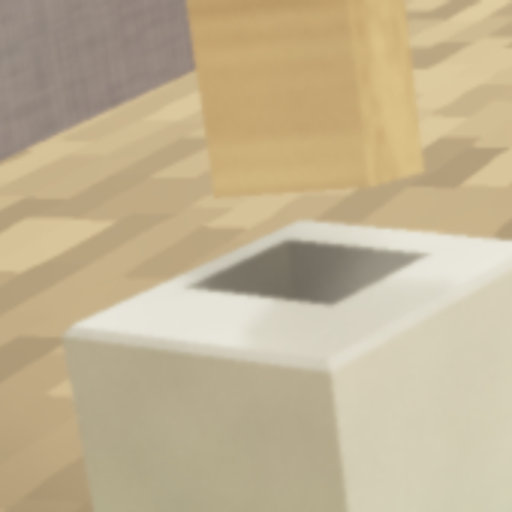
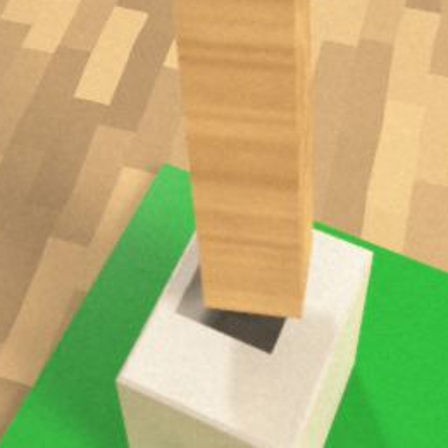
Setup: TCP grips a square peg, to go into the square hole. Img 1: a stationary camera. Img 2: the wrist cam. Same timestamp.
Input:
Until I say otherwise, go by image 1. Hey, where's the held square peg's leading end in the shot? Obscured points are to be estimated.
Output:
[321, 184]
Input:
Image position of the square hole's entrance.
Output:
[308, 270]
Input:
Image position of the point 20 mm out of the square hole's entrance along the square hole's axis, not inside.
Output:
[291, 127]
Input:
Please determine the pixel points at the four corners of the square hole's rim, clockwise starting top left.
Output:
[182, 288], [287, 238], [432, 253], [332, 306]
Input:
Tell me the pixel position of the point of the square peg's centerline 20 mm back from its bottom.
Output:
[302, 31]
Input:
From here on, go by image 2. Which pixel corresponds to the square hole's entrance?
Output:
[243, 287]
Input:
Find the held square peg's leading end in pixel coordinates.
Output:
[260, 272]
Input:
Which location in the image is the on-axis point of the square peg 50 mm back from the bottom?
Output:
[251, 114]
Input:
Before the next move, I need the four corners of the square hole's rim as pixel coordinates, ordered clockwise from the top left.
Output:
[218, 226], [310, 263], [271, 354], [173, 312]
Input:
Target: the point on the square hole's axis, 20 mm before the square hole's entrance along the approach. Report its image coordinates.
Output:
[243, 245]
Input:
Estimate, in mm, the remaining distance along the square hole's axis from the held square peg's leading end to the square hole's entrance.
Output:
12.8 mm
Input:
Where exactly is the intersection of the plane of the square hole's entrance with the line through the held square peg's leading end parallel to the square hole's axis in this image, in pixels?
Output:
[259, 298]
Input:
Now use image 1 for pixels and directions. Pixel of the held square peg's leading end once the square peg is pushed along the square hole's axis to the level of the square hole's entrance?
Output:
[332, 276]
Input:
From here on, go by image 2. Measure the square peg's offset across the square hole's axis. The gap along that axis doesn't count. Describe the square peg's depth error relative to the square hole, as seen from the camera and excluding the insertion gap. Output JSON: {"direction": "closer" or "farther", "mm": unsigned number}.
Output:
{"direction": "closer", "mm": 2.8}
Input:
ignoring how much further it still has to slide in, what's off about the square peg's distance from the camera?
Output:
it's too close
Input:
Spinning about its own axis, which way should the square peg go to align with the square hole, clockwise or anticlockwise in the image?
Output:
It should go clockwise.
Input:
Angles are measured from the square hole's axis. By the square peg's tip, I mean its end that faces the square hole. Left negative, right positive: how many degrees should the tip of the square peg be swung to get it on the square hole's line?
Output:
-3°
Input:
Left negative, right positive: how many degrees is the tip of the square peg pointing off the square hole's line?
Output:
3°
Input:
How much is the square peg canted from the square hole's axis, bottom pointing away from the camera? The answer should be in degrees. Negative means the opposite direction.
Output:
-10
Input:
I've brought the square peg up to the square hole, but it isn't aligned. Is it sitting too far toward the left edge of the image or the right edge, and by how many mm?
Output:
The right edge, 4.0 mm
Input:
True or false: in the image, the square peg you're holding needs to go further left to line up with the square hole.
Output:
True
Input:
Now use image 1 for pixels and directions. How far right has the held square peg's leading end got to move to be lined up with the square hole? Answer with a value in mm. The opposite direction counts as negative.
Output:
-3.2
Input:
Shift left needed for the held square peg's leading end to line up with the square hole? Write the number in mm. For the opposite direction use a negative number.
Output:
3.2
